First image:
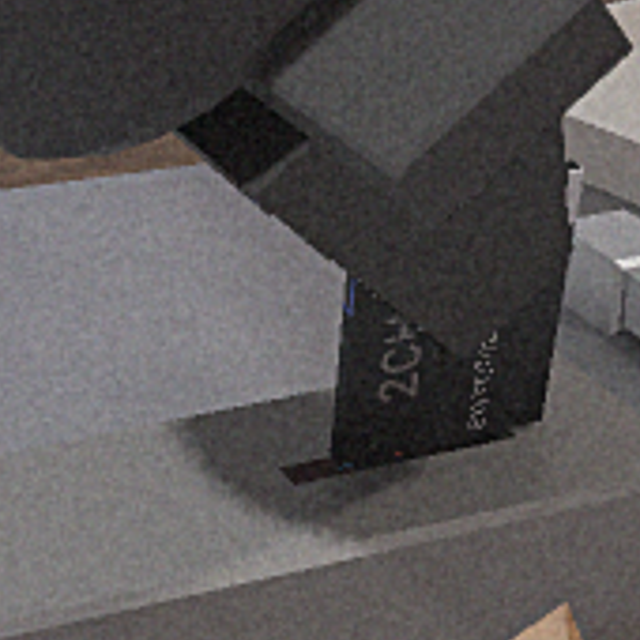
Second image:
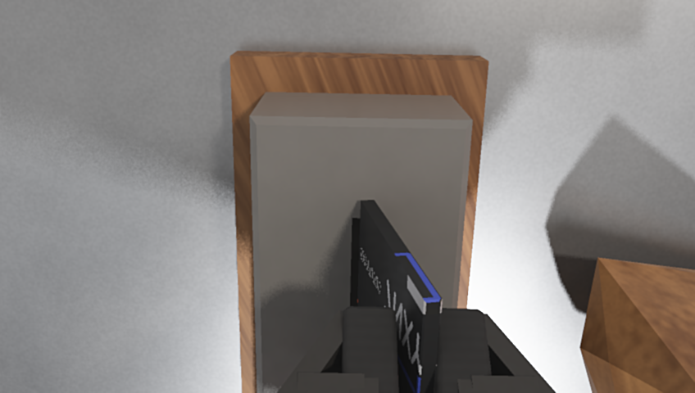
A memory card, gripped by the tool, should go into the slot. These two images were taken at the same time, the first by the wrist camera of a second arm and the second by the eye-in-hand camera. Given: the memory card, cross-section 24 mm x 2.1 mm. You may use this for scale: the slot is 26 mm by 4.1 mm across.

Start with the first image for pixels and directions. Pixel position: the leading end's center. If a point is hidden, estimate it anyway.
(436, 440)
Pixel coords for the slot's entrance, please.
(398, 452)
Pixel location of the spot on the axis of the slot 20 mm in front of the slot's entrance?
(403, 279)
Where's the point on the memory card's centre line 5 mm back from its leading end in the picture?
(441, 403)
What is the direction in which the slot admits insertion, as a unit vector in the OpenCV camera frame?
[0.05, 0.89, 0.44]
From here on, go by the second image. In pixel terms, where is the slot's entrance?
(362, 293)
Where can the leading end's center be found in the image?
(364, 270)
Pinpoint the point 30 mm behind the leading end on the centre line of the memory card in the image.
(421, 382)
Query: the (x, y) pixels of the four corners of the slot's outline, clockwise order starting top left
(351, 217), (378, 218), (372, 363), (348, 362)
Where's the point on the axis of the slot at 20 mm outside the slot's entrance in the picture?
(366, 361)
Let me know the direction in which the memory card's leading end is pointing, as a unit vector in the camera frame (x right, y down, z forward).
[-0.20, -0.34, 0.92]
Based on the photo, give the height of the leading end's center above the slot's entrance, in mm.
0.6 mm
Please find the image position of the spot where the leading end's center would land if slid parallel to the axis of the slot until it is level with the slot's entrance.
(364, 268)
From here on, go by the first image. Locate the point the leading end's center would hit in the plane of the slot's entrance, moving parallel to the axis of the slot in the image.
(436, 445)
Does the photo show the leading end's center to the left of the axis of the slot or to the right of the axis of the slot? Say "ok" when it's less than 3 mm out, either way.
right
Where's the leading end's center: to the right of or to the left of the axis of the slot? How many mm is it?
right, 3.9 mm
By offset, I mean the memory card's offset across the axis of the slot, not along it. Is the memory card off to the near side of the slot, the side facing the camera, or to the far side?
far
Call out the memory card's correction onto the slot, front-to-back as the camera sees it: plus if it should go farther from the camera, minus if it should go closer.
-1.9 mm
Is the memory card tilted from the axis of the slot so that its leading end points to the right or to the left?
left
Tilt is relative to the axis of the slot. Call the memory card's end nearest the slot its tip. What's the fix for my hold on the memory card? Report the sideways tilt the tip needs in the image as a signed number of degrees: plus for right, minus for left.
4°
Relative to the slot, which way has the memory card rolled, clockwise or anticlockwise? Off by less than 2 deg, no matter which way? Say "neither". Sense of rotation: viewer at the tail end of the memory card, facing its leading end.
neither
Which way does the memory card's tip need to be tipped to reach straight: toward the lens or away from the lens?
Toward the lens, by 11°.
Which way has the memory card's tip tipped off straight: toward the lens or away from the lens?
Away from the lens, by 11°.
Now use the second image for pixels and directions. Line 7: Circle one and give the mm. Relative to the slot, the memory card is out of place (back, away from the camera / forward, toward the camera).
Forward, toward the camera, 4.3 mm
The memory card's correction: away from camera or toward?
Away from the camera.
